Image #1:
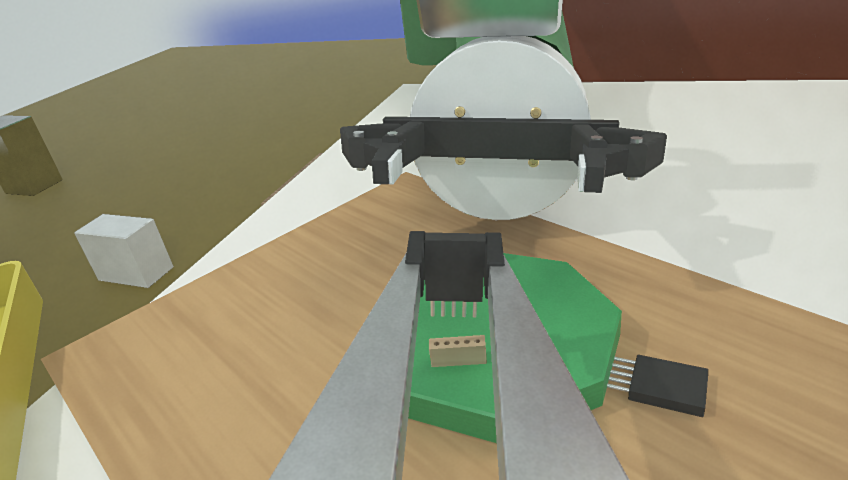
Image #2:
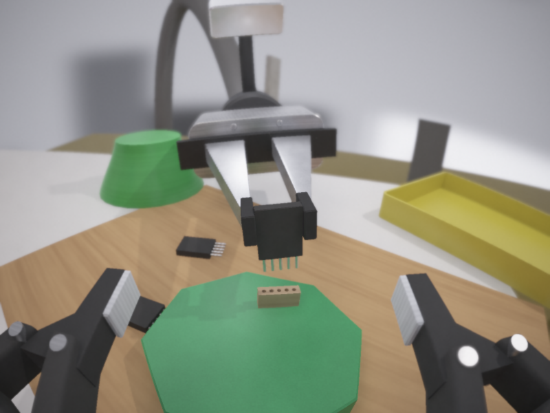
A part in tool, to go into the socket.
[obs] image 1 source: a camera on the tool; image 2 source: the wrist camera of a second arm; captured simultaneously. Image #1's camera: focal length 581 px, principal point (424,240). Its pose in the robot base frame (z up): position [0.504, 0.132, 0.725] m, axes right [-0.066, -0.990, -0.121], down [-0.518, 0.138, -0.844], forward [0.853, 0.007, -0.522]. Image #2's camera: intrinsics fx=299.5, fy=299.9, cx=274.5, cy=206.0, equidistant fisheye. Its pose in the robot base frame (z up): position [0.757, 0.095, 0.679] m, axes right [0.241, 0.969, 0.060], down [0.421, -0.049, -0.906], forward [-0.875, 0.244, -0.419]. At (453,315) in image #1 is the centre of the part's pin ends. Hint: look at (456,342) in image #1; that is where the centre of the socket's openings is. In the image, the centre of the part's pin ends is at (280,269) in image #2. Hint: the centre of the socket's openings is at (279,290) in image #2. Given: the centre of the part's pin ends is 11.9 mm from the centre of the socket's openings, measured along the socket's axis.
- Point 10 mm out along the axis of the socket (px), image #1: (454,319)
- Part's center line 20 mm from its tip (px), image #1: (454,265)
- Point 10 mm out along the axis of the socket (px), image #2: (280,273)
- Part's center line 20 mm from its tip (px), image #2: (279,230)
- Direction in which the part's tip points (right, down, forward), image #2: [0.05, 0.89, 0.45]
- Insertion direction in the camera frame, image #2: [-0.06, 0.91, 0.42]
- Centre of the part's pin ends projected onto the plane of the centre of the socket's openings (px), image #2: (279,289)
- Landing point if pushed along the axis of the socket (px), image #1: (456,342)

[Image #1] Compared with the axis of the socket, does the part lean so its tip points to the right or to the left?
Left

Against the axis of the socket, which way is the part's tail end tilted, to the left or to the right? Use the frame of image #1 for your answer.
Right

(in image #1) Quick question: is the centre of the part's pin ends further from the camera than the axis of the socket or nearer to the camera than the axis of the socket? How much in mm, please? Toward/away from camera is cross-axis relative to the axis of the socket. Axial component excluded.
Nearer, 0.2 mm

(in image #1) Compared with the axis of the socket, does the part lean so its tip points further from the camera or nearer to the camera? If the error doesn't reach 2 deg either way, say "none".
none
